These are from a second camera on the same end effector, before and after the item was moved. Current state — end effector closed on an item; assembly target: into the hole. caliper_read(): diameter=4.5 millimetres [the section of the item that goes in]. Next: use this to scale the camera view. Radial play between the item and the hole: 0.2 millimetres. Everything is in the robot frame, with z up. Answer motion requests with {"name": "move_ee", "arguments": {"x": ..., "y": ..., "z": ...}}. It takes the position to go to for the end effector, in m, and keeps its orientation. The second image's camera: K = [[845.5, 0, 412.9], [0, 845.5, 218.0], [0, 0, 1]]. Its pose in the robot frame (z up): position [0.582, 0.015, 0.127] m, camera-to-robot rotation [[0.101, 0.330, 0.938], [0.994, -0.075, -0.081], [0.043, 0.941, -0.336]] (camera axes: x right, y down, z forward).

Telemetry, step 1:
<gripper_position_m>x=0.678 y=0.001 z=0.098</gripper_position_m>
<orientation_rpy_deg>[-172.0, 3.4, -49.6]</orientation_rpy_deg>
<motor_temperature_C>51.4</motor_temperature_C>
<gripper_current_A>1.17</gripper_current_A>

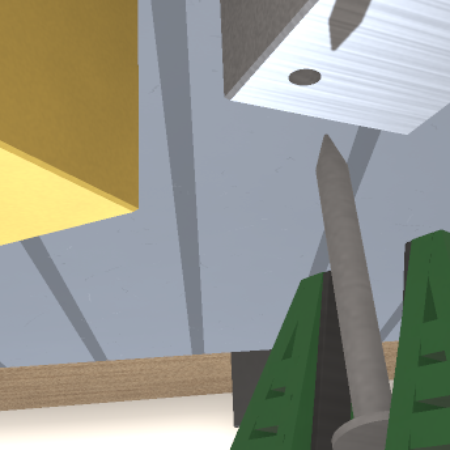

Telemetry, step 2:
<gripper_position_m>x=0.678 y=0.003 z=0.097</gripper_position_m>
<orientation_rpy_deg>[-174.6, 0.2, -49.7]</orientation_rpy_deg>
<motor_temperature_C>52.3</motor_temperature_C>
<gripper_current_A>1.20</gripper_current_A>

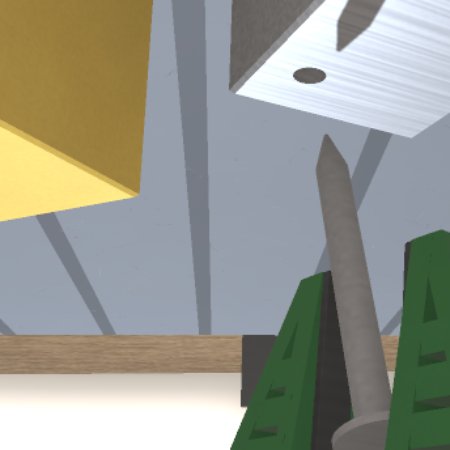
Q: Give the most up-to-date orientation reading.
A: [-174.6, 0.2, -49.7]
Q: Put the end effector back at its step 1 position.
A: {"name": "move_ee", "arguments": {"x": 0.678, "y": 0.001, "z": 0.098}}
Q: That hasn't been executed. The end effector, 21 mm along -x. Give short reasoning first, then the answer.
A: Now at x=0.678 y=0.003 z=0.097
Move by x=-0.021 y=0.000 z=0.000
x: 0.678 - 0.021 = 0.657
y: 0.003 + 0.000 = 0.003
z: 0.097 + 0.000 = 0.097
So: {"name": "move_ee", "arguments": {"x": 0.657, "y": 0.003, "z": 0.097}}
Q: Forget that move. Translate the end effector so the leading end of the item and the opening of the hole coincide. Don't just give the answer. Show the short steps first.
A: Now at x=0.678 y=0.003 z=0.097
Move by x=0.000 y=-0.002 z=-0.010
x: 0.678 + 0.000 = 0.678
y: 0.003 - 0.002 = 0.001
z: 0.097 - 0.010 = 0.087
So: {"name": "move_ee", "arguments": {"x": 0.678, "y": 0.001, "z": 0.087}}
